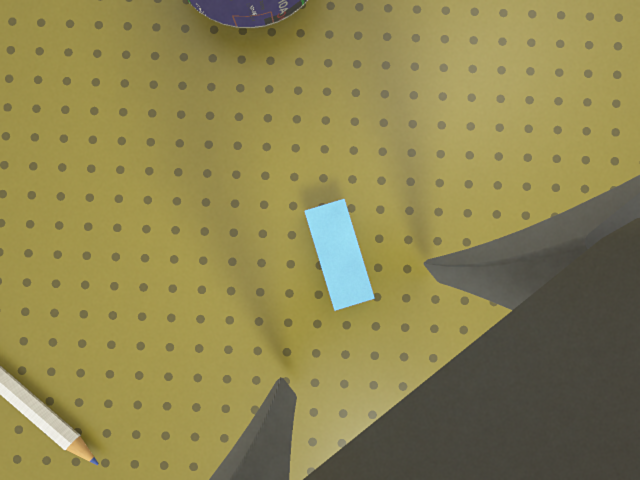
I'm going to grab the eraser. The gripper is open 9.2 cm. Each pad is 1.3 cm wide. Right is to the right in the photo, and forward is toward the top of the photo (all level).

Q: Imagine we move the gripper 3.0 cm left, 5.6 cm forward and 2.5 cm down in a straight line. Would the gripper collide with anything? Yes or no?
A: Yes
